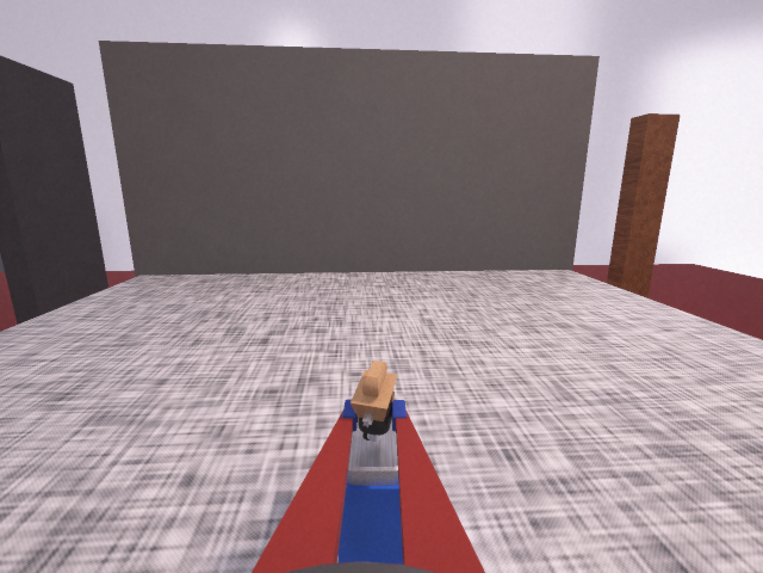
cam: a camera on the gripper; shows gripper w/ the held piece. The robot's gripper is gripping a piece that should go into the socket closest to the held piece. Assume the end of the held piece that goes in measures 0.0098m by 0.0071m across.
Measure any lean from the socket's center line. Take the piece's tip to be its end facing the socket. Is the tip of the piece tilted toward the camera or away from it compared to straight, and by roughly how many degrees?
Away from the camera, 10°
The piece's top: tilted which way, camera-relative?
Toward the camera.
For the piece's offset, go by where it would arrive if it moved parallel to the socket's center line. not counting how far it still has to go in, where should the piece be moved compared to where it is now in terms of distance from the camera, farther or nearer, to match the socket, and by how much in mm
farther, 8.4 mm
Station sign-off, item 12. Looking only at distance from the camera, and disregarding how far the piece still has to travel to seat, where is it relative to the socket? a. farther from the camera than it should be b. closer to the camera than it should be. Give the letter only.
b
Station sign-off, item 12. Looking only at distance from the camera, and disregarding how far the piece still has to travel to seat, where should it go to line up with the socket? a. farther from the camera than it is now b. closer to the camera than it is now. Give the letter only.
a
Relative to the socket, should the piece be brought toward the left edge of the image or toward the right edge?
It should be brought toward the left edge.
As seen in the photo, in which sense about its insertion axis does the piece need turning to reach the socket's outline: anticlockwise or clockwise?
anticlockwise
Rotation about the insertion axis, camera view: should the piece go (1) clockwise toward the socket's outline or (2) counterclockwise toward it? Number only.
2
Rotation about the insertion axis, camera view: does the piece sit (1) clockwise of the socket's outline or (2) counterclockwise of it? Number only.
1
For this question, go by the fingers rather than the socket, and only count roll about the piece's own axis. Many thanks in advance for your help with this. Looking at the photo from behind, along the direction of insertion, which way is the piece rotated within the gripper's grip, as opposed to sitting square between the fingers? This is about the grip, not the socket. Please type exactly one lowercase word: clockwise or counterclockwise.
clockwise
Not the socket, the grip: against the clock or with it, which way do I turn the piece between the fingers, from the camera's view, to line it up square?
against
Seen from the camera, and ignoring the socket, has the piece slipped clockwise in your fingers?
Yes
